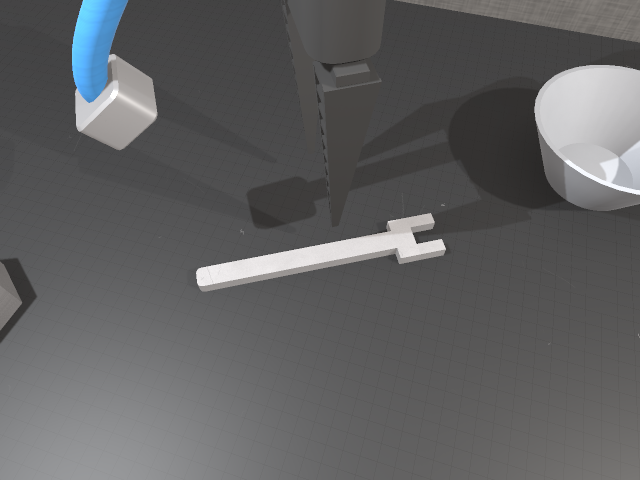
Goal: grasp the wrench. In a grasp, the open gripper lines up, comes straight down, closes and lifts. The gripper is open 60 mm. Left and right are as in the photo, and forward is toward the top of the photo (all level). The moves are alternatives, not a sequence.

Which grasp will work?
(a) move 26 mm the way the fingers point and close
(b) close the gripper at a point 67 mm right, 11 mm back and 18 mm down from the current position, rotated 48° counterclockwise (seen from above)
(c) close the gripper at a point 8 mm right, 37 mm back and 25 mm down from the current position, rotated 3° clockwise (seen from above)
(c)
